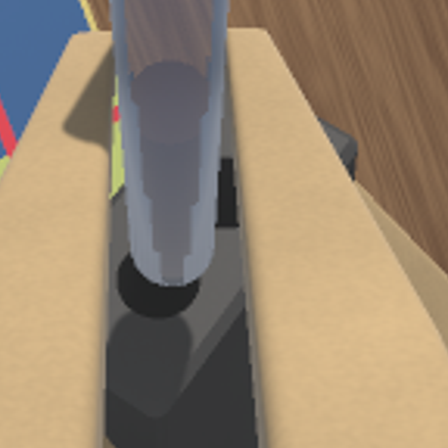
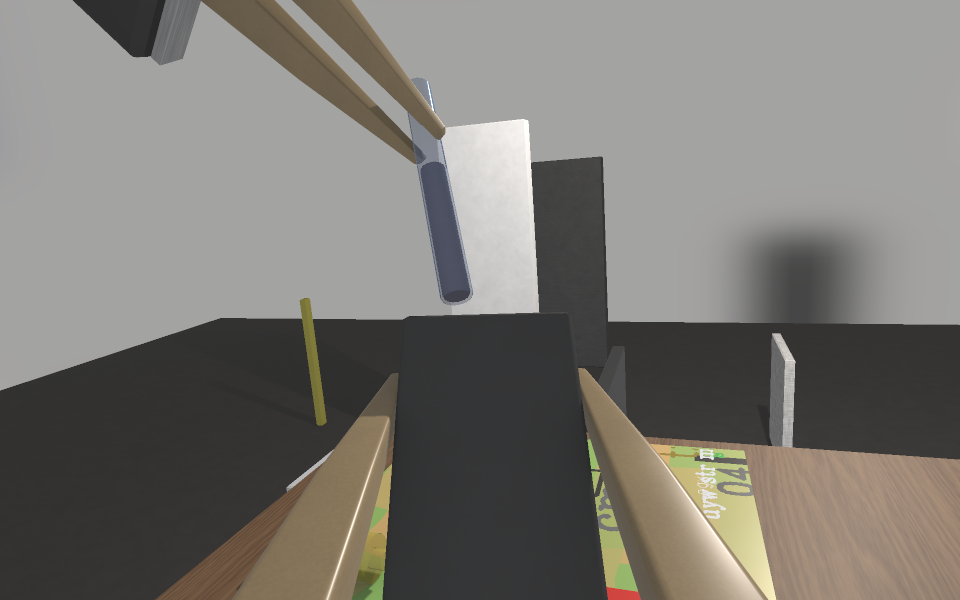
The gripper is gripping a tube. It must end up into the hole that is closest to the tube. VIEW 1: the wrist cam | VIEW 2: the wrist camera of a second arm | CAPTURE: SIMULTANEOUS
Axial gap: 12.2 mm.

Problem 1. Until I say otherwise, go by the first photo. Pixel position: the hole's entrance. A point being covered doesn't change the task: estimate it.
x=158, y=279
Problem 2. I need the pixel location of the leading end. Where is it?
x=172, y=246
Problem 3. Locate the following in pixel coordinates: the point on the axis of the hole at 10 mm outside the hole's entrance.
x=156, y=245
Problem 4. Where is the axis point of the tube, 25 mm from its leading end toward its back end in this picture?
x=171, y=190
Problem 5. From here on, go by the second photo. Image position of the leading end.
x=457, y=297
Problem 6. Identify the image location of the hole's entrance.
x=456, y=332
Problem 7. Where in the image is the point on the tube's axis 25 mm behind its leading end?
x=445, y=237
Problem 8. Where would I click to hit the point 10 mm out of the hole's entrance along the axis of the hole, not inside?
x=457, y=307
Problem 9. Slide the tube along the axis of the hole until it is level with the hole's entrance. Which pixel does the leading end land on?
x=457, y=328
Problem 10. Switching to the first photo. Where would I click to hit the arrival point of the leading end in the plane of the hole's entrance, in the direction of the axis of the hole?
x=173, y=288
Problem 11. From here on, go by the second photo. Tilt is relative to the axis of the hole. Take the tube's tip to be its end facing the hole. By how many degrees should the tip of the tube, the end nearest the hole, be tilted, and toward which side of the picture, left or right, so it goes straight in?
10° to the left
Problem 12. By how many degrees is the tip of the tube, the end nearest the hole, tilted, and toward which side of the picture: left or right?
10° to the right
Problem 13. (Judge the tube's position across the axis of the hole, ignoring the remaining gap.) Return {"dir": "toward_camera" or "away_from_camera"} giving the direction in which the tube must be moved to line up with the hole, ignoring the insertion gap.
{"dir": "away_from_camera"}
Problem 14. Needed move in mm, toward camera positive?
-2.5 mm
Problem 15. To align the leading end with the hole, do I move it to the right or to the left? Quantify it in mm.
0.0 mm
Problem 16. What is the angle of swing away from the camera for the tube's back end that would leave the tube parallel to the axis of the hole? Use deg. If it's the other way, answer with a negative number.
7
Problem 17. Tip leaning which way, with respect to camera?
Away from the camera.
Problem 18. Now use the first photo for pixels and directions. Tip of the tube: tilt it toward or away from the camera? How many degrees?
Toward, 12°
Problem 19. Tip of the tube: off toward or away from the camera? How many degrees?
Away, 12°
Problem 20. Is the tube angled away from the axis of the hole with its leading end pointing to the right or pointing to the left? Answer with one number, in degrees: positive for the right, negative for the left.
0
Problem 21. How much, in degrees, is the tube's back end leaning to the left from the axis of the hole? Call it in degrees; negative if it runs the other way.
0
